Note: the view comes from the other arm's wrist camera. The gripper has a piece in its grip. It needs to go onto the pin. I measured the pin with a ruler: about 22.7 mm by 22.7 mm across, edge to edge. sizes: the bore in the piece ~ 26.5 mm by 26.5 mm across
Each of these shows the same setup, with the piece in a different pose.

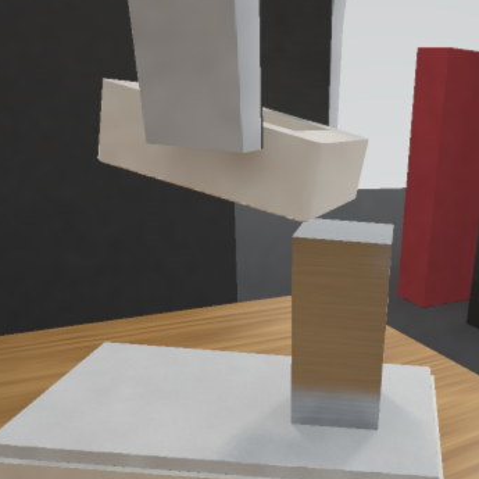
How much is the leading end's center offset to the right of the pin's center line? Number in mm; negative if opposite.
-23
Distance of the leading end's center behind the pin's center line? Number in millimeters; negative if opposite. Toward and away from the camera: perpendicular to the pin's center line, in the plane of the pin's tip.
-11
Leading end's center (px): (243, 181)

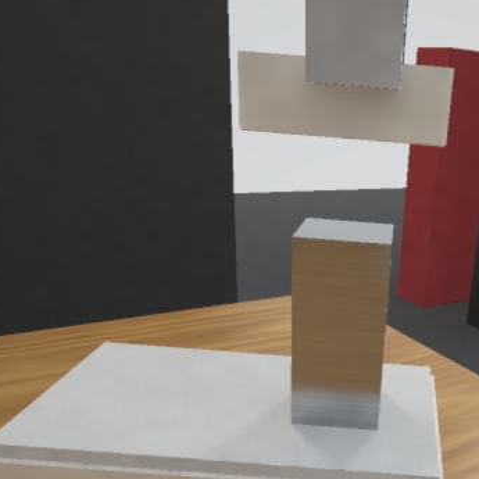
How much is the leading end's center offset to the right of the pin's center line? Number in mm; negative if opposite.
0
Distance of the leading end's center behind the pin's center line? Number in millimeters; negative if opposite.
0
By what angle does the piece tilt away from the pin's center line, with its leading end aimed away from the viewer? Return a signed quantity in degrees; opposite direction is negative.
0.0
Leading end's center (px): (350, 132)

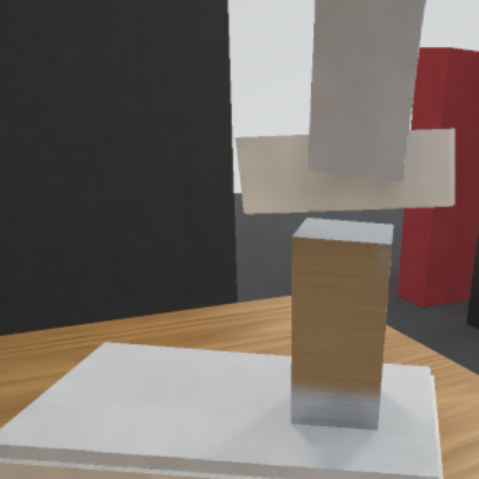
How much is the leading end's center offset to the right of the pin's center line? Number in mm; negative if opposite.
+2
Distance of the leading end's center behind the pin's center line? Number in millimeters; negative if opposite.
-8
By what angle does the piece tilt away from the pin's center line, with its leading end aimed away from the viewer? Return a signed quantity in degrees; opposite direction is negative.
-4.2
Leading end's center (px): (354, 200)

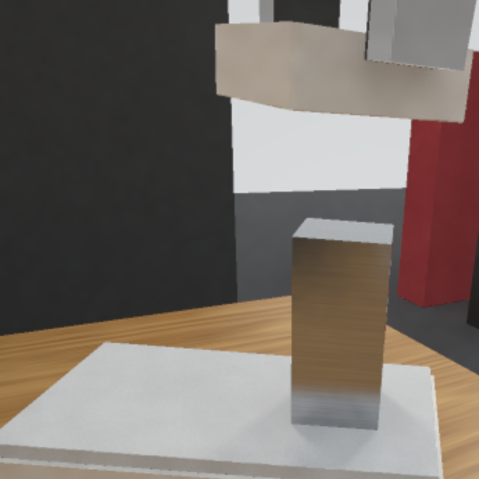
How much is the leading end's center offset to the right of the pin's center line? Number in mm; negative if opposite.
-3
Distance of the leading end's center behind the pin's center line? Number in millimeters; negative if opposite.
-2
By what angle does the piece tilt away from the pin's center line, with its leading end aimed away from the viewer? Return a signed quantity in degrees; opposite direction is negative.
+0.8
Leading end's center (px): (336, 108)

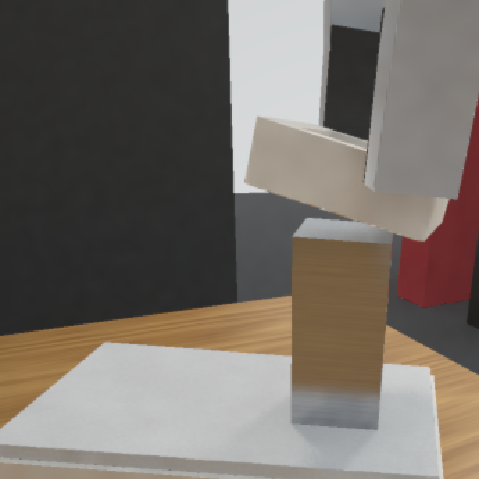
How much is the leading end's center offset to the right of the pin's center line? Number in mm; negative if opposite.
+1
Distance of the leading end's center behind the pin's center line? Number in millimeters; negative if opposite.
+3
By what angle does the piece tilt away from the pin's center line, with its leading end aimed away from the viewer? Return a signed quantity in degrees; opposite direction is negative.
-1.2
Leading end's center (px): (353, 204)

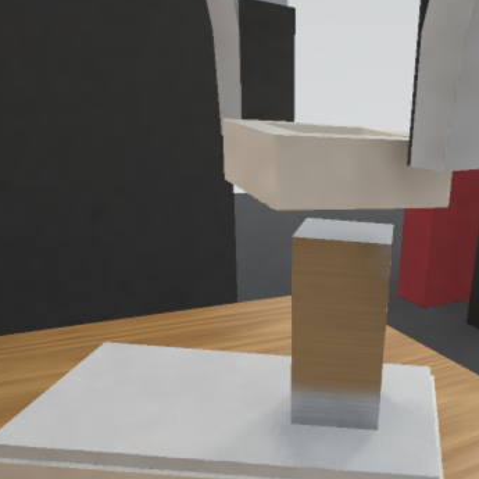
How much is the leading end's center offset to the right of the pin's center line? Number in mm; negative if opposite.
-4
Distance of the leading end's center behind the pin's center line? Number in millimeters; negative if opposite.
+1
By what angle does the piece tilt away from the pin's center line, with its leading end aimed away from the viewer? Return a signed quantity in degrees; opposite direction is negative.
0.0
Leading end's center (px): (331, 192)

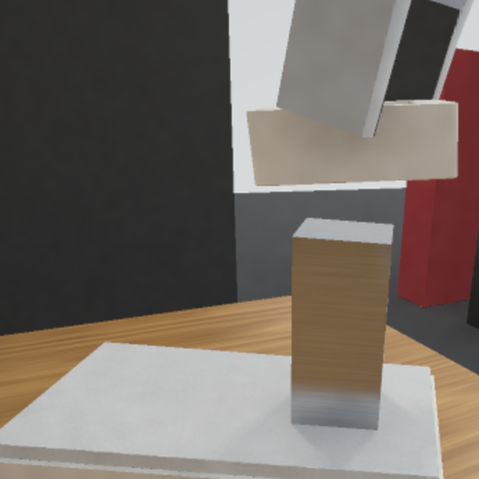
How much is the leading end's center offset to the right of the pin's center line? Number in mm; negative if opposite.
+2
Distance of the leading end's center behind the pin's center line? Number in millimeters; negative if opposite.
-1
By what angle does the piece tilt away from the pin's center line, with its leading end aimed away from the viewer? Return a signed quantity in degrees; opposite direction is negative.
0.0
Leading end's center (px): (356, 170)

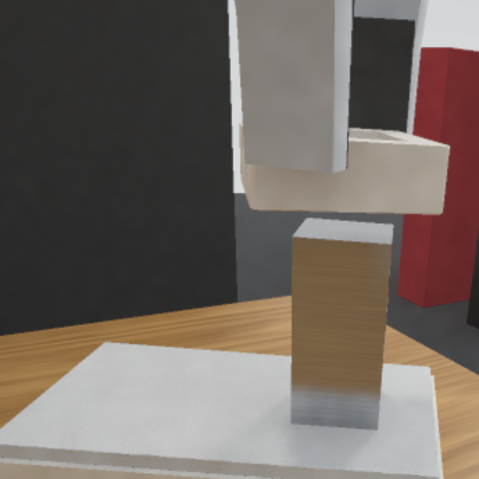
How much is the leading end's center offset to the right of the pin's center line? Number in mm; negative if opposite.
-3
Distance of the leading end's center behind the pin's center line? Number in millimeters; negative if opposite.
0
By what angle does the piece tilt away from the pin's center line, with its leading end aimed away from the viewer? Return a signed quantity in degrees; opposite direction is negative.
0.0
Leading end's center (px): (334, 195)
